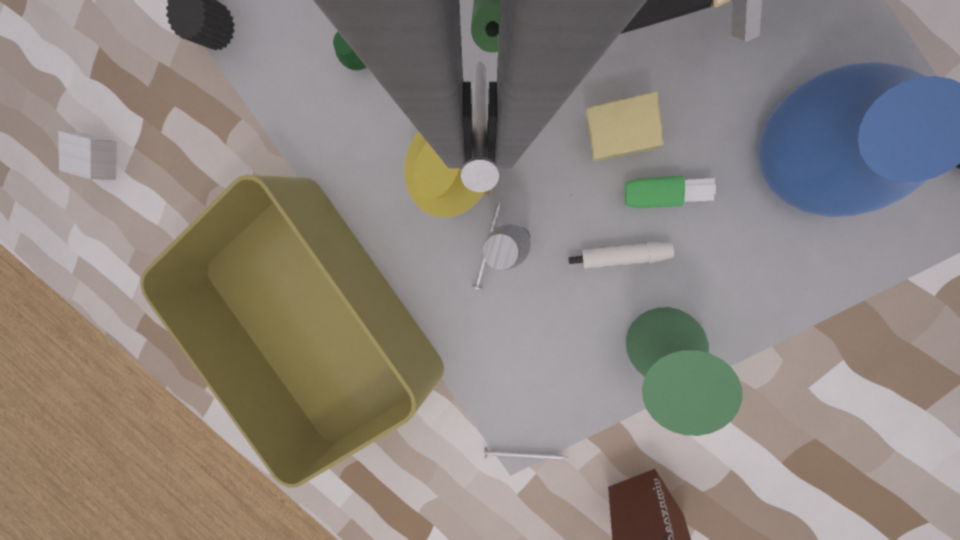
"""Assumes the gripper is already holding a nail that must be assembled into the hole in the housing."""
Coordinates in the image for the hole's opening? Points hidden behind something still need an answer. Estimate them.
(492, 29)
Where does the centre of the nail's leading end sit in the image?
(480, 61)
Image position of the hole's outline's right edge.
(499, 29)
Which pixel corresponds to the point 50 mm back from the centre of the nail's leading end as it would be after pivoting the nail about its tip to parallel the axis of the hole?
(474, 157)
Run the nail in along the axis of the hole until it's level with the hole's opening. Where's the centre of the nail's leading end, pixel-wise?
(481, 29)
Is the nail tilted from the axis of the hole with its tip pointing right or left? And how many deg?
Left, 1 deg
